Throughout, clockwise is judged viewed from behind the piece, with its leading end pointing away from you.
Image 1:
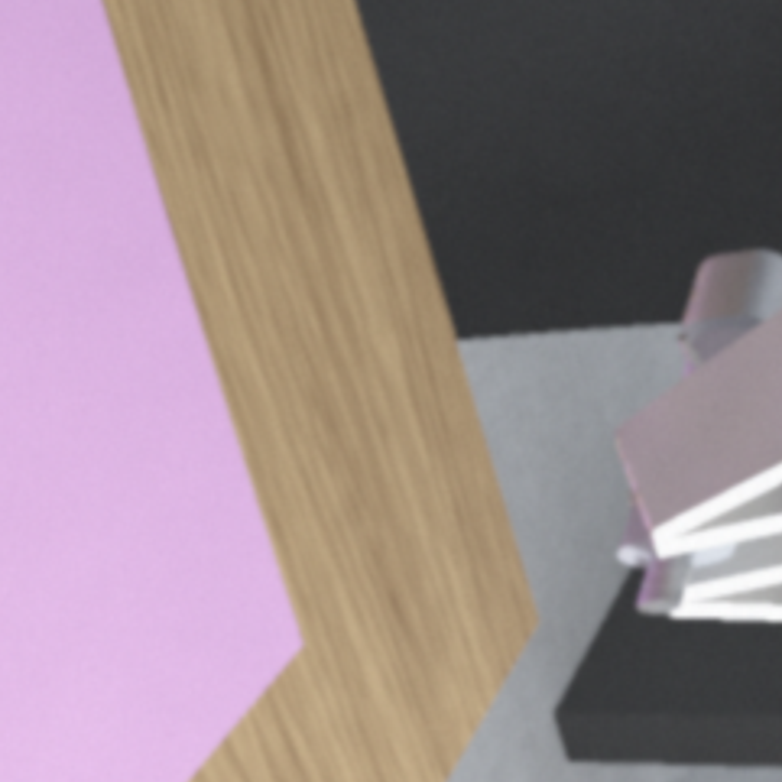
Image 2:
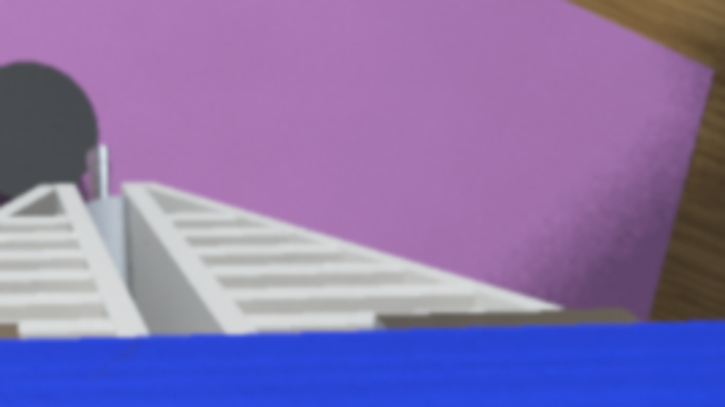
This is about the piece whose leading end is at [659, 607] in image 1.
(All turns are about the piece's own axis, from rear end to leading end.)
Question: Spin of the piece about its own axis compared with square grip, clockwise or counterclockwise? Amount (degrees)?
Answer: clockwise, 15.3°
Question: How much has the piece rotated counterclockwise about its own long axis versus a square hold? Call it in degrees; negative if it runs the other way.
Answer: -15.3
